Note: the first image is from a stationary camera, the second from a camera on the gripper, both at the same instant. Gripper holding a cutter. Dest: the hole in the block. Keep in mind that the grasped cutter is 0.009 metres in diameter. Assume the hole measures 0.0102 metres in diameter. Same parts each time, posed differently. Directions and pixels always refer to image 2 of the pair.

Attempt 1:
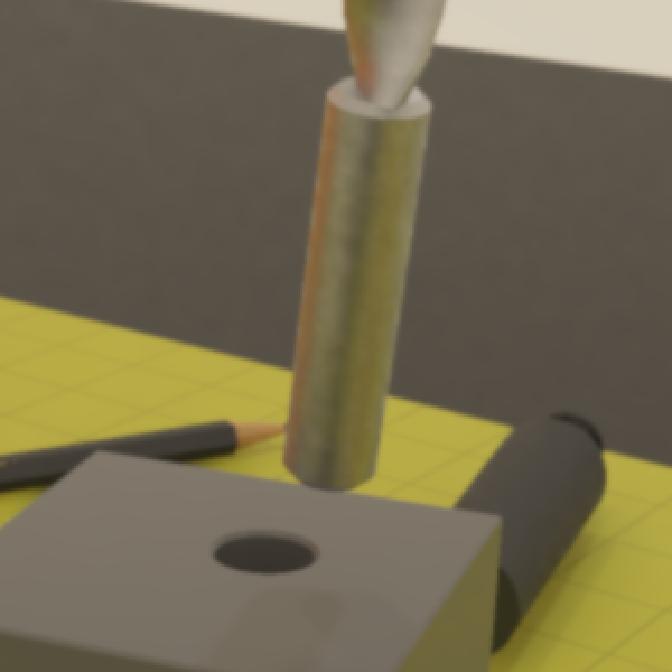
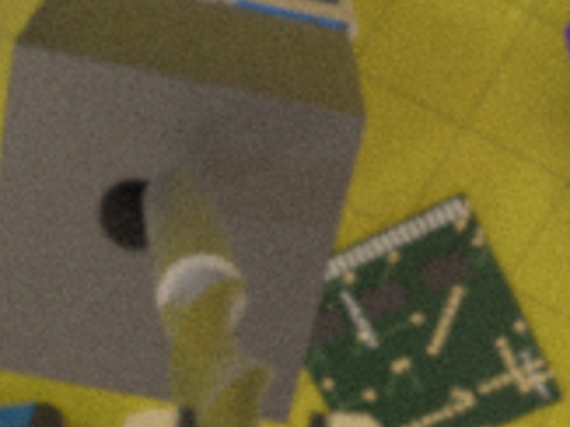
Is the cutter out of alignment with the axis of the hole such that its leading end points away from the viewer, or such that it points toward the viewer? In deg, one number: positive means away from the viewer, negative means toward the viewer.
7

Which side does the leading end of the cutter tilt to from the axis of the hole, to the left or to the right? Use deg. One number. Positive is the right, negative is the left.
-6

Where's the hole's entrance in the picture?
[137, 216]

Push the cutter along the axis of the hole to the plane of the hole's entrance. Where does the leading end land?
[184, 169]

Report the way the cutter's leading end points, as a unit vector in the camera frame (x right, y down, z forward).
[-0.12, -0.38, 0.92]

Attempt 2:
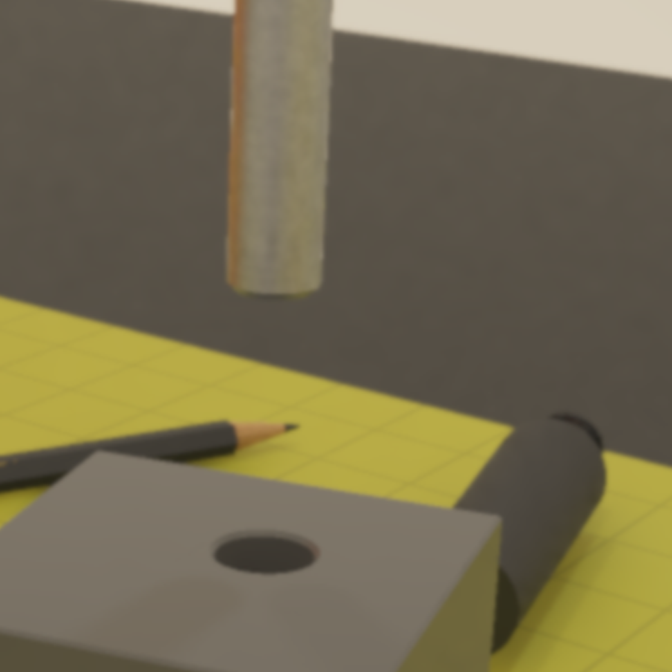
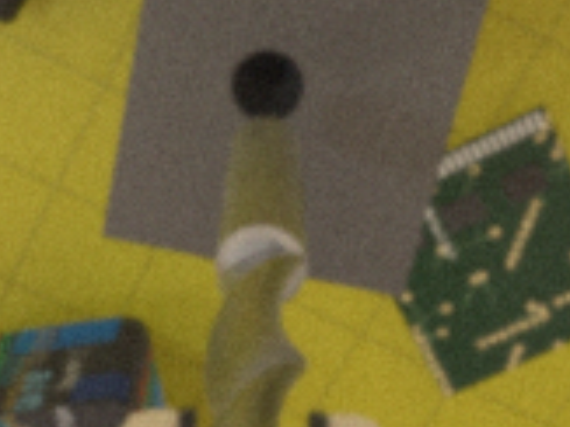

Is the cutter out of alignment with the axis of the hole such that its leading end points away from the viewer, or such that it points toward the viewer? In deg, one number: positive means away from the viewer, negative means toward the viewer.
0

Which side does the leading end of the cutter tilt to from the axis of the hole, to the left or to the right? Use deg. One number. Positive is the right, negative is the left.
0

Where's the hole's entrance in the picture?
[267, 88]

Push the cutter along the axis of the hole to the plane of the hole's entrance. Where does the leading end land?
[267, 88]

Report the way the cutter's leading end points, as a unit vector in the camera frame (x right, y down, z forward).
[0.02, -0.46, 0.89]

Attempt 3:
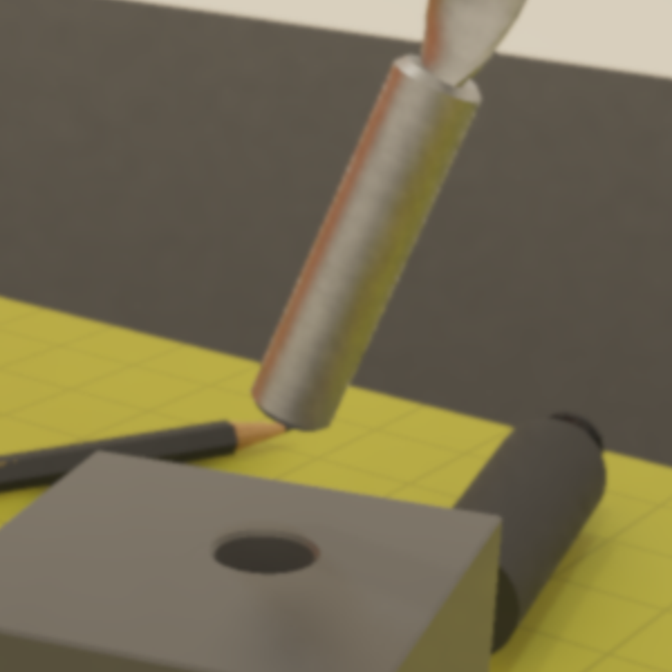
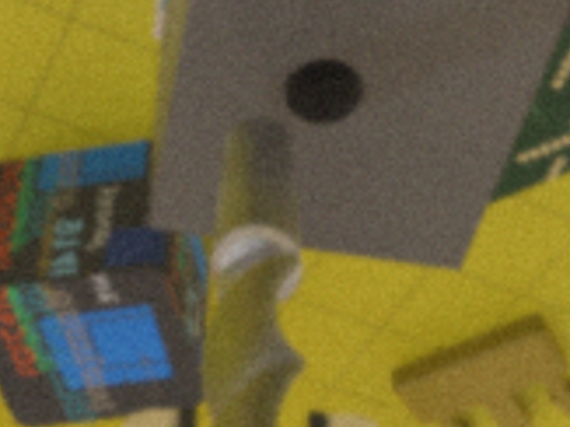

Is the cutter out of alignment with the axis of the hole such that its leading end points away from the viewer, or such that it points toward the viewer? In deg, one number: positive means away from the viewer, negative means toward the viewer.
21

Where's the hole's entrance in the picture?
[323, 95]

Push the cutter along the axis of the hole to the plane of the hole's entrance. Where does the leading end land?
[258, 91]

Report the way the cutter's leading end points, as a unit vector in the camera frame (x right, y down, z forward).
[0.01, -0.46, 0.89]

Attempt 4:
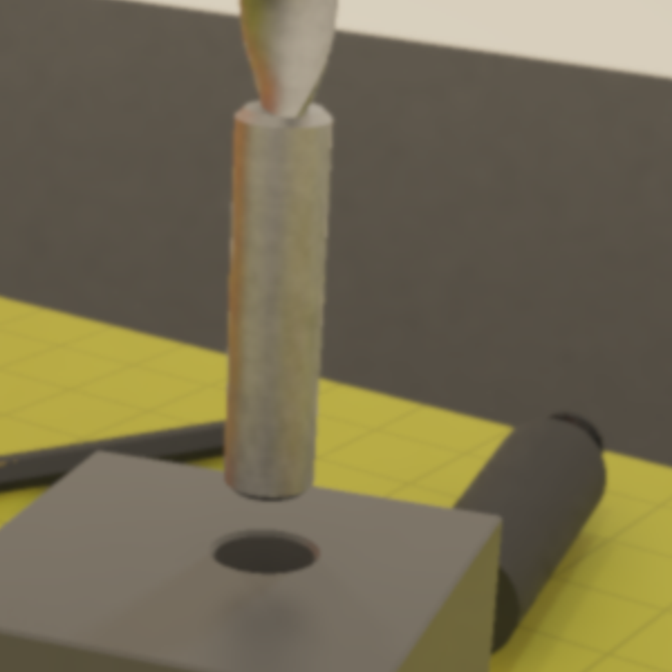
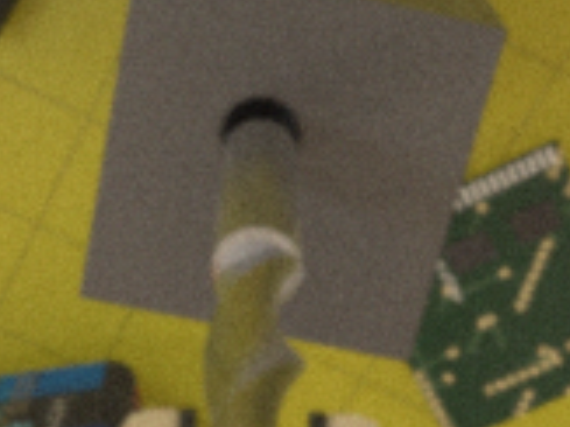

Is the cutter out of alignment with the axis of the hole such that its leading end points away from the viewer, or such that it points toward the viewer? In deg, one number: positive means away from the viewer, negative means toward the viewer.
0

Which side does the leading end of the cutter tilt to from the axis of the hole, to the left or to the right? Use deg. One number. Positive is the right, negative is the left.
0

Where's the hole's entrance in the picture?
[260, 137]

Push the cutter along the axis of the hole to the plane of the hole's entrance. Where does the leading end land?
[260, 136]

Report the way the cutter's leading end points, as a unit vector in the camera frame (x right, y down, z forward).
[0.01, -0.46, 0.89]

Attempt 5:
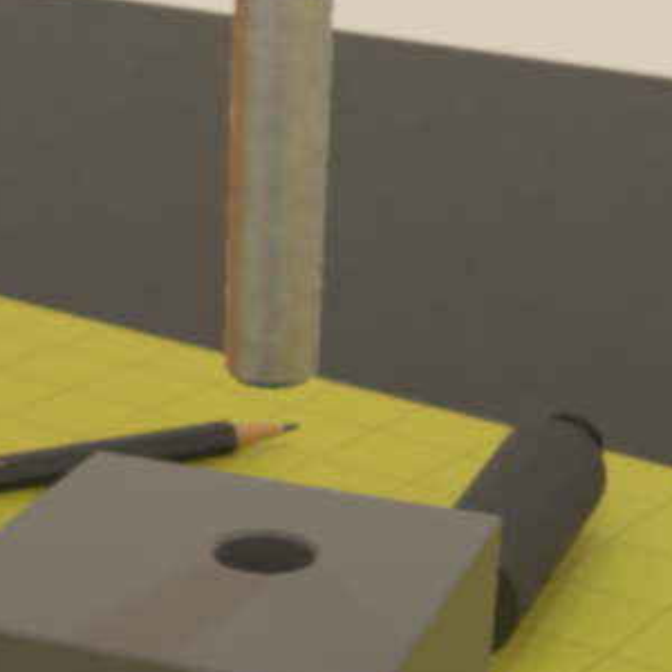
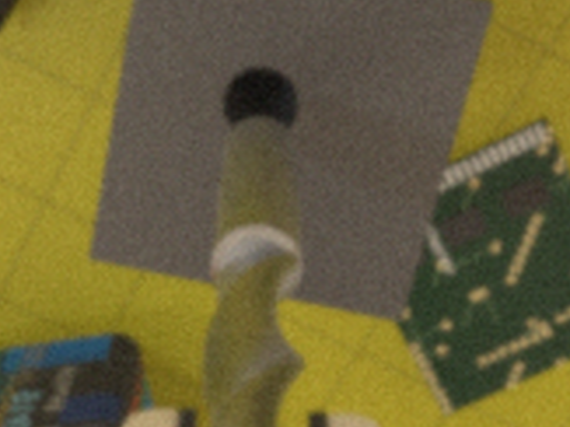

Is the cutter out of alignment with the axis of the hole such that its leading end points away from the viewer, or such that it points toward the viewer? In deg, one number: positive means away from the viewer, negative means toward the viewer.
0

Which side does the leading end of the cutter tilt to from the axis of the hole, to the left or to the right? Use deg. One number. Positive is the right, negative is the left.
0

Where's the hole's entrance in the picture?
[260, 106]

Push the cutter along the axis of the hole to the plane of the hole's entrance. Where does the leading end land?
[260, 106]

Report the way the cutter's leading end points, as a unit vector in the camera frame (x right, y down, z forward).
[0.01, -0.46, 0.89]

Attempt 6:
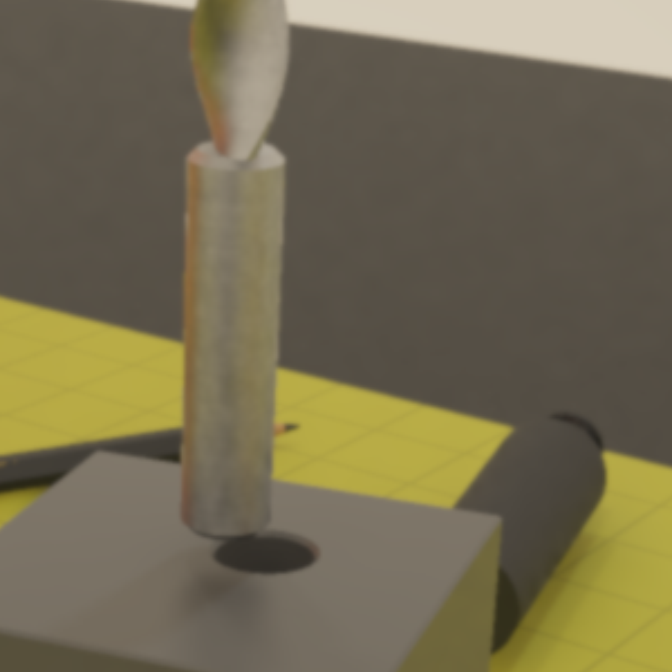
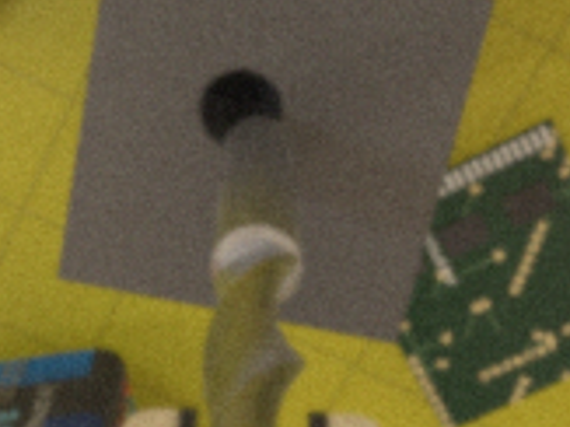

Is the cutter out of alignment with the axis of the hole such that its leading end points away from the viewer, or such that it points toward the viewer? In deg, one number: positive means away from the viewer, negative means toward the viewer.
0

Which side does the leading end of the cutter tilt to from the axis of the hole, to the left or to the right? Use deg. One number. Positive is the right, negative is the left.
0

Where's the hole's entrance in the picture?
[241, 112]

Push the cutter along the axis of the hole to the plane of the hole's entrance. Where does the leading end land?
[259, 141]

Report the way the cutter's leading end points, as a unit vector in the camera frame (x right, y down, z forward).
[0.01, -0.46, 0.89]
